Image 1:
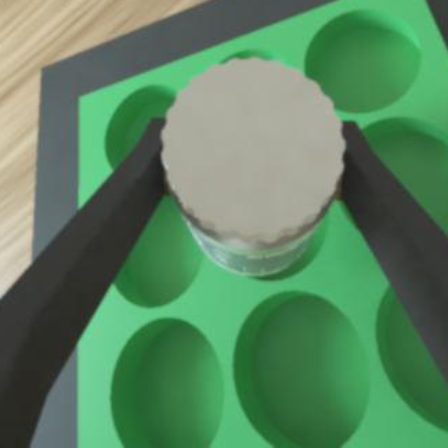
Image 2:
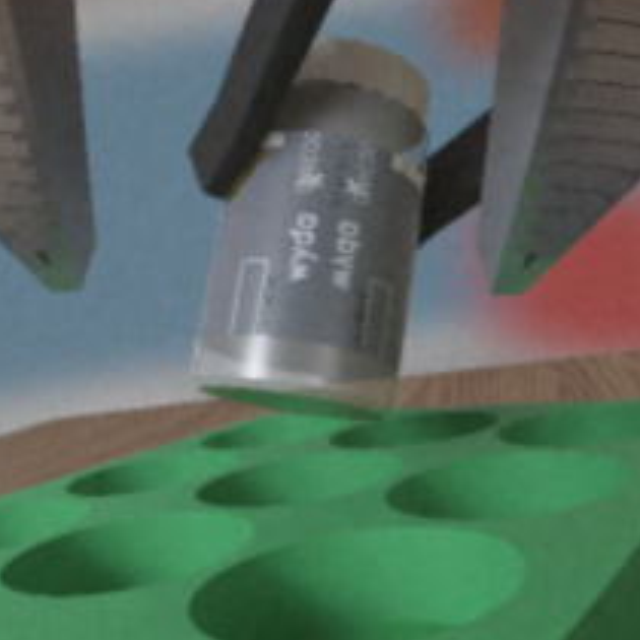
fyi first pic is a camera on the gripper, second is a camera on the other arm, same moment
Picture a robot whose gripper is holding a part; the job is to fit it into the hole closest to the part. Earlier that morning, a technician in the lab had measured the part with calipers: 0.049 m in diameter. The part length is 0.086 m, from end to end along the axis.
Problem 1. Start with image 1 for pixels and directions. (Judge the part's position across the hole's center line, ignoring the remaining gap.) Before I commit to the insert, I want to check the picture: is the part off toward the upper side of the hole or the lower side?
It's off toward the lower side in the picture.

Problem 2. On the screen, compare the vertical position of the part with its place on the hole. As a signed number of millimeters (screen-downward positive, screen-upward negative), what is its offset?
+1.0 mm

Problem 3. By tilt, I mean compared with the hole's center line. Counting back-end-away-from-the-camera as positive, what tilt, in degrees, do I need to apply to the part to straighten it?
20 degrees

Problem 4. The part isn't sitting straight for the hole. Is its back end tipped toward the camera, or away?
Toward

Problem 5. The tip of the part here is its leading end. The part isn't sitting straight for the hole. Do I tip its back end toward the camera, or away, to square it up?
Away
